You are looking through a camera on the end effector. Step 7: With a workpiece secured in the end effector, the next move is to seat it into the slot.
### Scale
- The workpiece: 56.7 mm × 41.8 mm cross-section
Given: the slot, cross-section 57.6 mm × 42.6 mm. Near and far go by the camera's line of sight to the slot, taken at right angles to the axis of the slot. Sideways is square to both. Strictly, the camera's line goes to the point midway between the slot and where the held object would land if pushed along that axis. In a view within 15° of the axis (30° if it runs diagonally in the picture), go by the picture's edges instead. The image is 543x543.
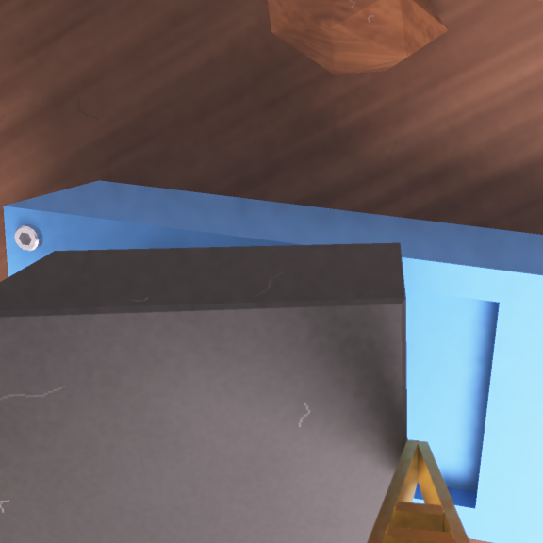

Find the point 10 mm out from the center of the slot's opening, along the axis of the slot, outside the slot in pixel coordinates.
x=319, y=414
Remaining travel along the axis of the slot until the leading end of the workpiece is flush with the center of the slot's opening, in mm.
8 mm
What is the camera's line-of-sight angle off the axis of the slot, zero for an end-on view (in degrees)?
33°
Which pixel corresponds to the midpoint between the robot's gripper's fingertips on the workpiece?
x=213, y=441
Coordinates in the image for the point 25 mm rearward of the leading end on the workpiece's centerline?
x=202, y=439
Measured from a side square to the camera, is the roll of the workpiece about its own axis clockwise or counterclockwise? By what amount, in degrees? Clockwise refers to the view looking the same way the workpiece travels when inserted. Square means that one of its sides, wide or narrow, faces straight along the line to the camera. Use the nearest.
counterclockwise, 27°
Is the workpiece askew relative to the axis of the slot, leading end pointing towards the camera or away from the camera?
away
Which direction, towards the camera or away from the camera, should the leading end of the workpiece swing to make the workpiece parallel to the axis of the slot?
towards
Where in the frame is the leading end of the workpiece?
x=240, y=359
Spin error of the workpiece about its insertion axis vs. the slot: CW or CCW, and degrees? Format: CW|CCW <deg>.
CCW 5
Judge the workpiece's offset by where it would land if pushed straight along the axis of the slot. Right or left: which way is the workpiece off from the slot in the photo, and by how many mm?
Left, 17 mm
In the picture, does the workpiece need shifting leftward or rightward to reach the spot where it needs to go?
It needs shifting rightward.
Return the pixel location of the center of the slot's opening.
x=336, y=386
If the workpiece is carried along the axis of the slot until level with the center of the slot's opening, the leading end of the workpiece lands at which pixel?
x=260, y=339
